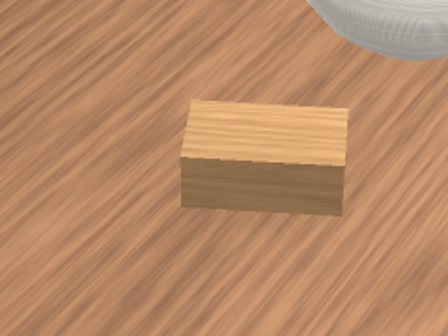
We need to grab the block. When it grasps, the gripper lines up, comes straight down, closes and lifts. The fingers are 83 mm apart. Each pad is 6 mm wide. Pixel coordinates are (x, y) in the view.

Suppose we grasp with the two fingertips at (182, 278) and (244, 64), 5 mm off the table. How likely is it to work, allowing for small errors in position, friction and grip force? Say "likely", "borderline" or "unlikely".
likely
